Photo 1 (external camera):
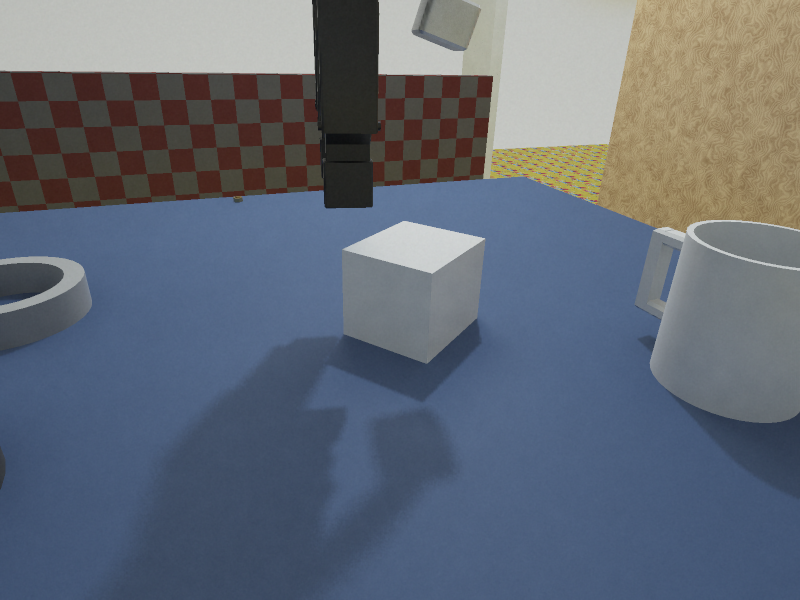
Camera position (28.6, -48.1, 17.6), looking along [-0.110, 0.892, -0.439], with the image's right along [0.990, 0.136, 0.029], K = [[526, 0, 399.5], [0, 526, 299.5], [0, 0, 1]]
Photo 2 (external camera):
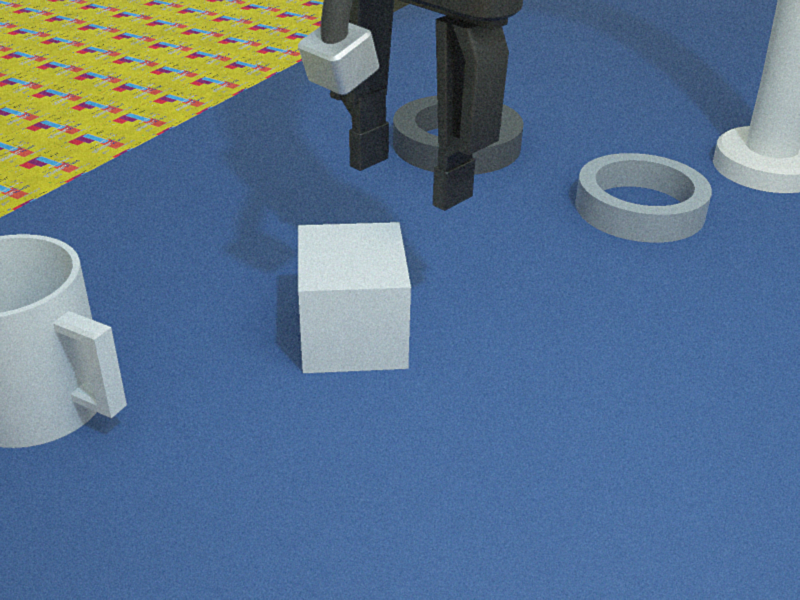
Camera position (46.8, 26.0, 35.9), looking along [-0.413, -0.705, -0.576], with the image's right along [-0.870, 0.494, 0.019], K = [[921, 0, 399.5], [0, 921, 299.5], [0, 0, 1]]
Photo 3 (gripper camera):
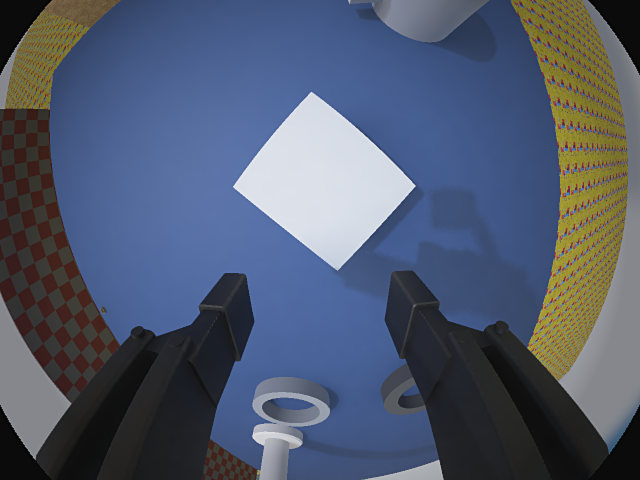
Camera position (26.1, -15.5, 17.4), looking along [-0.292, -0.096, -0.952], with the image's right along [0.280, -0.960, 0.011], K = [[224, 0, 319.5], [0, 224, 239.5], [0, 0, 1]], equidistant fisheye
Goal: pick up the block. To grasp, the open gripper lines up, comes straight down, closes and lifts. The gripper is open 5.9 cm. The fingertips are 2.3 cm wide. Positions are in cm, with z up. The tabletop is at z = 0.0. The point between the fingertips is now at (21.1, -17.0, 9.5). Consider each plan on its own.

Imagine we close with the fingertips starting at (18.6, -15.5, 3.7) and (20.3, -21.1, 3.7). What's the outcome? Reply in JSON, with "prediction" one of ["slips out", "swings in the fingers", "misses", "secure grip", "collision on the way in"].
{"prediction": "misses"}

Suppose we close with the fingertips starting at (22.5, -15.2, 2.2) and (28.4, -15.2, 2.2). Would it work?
No

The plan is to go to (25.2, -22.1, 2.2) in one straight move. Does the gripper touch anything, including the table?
Yes
